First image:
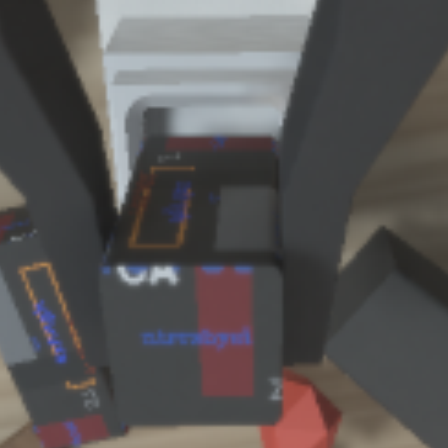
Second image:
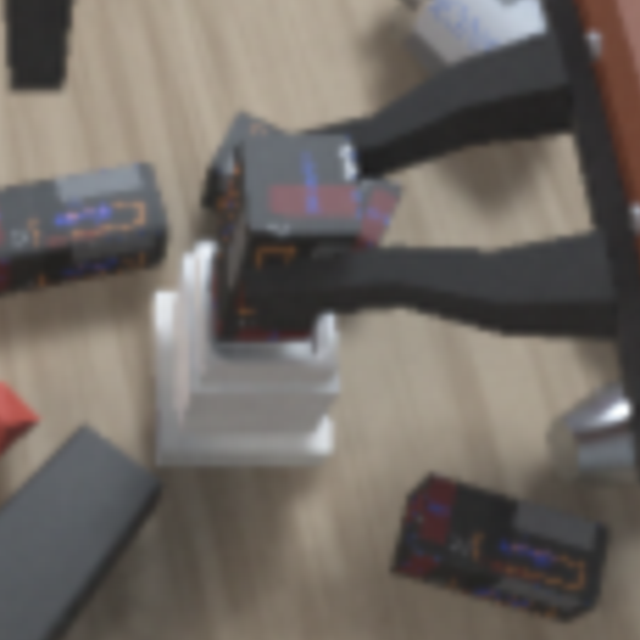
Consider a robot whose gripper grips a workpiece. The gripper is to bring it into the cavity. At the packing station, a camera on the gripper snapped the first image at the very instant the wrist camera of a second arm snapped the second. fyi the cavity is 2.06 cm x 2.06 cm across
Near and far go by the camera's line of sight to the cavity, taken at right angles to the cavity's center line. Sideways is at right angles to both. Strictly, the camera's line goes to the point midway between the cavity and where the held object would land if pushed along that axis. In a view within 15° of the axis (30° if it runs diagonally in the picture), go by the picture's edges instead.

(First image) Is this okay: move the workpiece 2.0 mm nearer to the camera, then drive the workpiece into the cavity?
Yes. It's already straight, so go ahead.
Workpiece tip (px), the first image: [212, 206]
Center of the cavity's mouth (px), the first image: [213, 185]
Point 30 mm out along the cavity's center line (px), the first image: [206, 268]
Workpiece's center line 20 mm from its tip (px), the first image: [205, 260]
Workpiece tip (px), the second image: [260, 298]
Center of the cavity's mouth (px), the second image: [267, 305]
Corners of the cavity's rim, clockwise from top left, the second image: [215, 259], [312, 260], [321, 352], [220, 352]
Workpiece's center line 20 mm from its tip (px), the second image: [276, 251]
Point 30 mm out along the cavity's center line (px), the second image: [294, 235]
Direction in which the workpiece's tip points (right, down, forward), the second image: [-0.01, 0.38, 0.93]
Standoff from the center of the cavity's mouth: 2.8 mm
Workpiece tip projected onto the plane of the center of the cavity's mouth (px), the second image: [258, 304]
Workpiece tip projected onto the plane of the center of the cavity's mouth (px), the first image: [212, 199]

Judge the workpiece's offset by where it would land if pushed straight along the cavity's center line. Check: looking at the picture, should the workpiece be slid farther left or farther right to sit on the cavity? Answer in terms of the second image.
Farther right

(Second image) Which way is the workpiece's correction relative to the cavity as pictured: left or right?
Right
